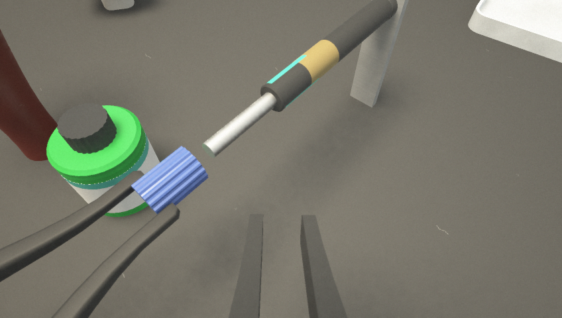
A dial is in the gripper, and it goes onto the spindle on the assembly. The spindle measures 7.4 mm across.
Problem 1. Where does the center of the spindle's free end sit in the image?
x=208, y=150
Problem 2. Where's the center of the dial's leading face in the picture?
x=194, y=162
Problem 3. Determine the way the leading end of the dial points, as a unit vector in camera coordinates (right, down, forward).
[0.68, -0.64, 0.36]
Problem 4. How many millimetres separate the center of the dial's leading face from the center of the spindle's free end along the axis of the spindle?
7.5 mm
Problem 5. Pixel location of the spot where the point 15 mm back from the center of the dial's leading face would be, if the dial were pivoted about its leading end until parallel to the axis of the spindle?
x=164, y=187
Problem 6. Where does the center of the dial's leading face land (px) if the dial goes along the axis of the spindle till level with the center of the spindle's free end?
x=208, y=150
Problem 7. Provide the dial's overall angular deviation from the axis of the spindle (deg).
5
